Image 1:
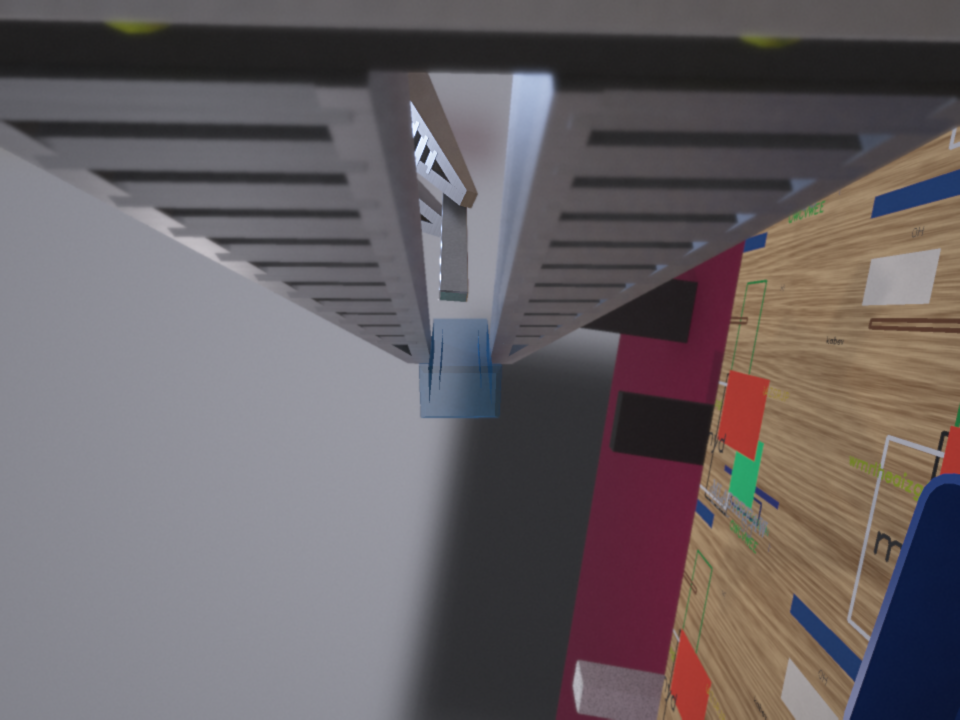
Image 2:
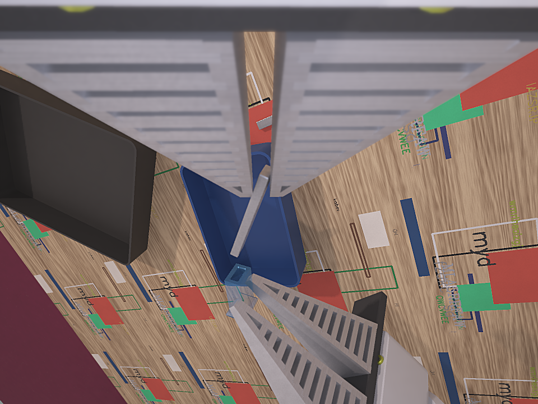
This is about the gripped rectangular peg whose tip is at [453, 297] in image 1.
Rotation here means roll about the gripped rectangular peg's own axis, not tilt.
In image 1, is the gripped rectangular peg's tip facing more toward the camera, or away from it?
toward
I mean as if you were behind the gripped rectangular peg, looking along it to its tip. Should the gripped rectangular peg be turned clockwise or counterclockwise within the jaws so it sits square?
counterclockwise
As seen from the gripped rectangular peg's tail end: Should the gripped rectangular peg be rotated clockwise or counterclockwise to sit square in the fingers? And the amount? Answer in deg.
counterclockwise, 20 deg
